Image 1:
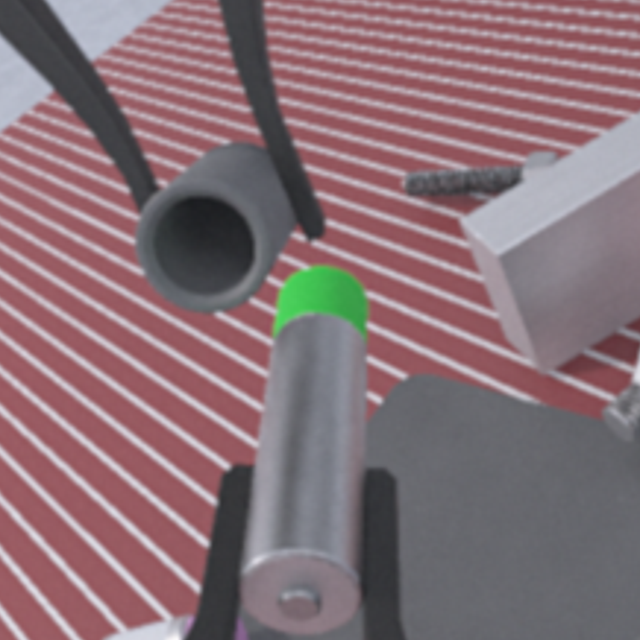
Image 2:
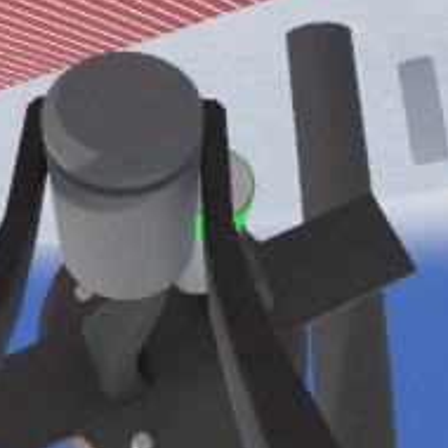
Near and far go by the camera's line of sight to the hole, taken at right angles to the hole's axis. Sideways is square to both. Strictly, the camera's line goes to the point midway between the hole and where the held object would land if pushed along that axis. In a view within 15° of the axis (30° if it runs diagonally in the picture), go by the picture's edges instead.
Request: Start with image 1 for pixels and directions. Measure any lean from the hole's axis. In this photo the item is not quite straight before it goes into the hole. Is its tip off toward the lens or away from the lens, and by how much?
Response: Toward the lens, 11°
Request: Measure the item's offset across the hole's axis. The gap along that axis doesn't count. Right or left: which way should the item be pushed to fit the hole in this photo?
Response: It should be pushed to the left.
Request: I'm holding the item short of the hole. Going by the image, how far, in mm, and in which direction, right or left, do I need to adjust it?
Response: 15.6 mm, left
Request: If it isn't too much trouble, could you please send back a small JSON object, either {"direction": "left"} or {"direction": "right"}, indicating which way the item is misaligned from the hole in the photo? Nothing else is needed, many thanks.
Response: {"direction": "right"}
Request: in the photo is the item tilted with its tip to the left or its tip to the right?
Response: left
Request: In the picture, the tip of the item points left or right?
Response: left
